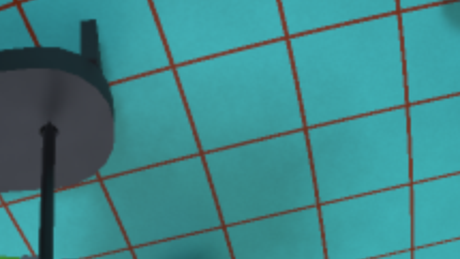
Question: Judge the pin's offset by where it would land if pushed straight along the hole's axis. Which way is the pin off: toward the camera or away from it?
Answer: Toward the camera, 2.4 mm.
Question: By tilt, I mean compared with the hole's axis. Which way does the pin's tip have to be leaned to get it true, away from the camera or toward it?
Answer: Toward
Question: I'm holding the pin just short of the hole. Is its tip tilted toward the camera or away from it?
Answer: Away from the camera.
